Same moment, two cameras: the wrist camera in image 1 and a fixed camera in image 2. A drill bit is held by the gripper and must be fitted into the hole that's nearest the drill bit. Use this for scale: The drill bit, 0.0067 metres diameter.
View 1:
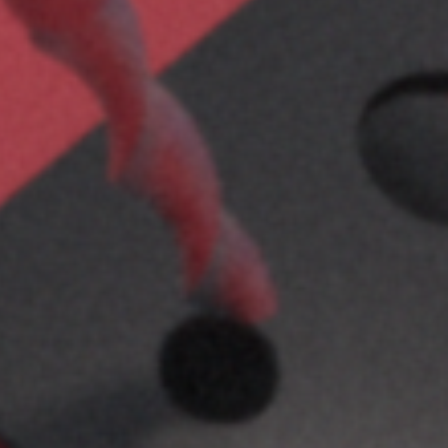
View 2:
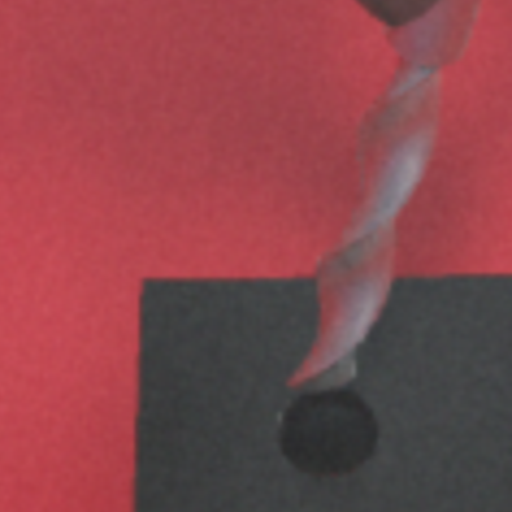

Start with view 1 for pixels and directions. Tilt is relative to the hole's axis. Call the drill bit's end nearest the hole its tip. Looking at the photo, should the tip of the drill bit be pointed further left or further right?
It should be pointed further left.

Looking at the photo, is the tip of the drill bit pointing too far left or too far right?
It's pointing too far right.

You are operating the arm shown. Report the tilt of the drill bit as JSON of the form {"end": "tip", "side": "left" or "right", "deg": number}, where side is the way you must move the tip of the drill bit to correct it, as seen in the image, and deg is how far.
{"end": "tip", "side": "left", "deg": 19.9}
